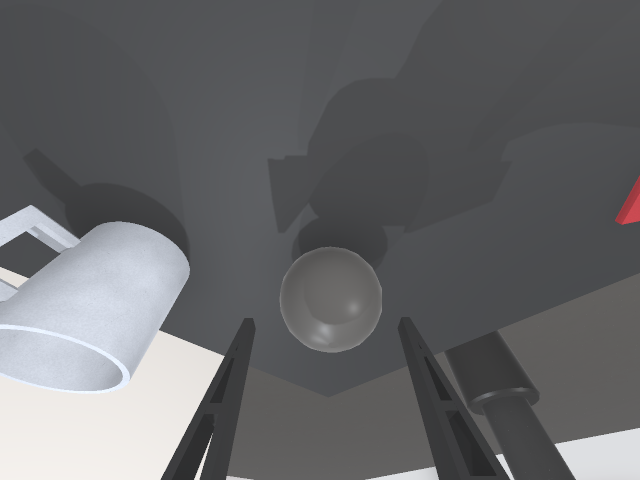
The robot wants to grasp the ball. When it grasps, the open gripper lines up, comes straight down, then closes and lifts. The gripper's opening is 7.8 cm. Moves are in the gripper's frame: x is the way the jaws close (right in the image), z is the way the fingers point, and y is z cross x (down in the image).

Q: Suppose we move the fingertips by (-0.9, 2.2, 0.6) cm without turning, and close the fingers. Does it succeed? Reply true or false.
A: false
